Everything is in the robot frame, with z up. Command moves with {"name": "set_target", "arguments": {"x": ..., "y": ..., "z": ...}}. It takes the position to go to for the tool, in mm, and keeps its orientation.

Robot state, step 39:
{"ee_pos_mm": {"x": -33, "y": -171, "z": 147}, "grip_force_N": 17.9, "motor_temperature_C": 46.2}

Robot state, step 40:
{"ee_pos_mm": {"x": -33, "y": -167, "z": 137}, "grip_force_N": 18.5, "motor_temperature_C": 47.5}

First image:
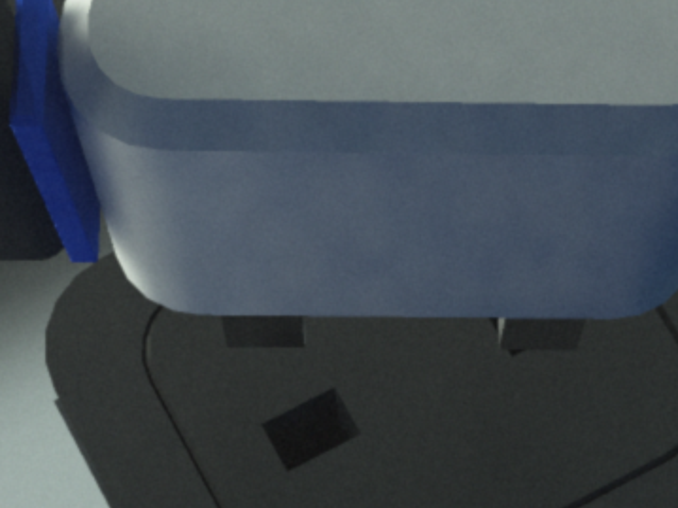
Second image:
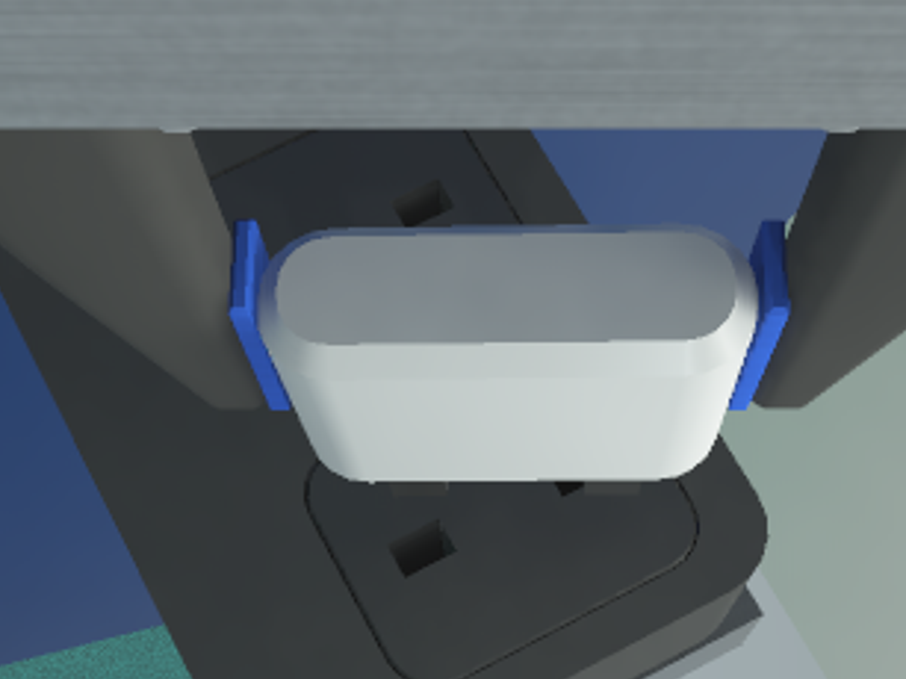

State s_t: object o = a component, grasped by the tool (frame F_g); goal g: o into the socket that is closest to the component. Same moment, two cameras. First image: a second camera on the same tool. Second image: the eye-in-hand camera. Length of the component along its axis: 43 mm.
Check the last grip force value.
18.5 N
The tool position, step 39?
{"x": -33, "y": -171, "z": 147}
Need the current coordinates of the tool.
{"x": -33, "y": -167, "z": 137}
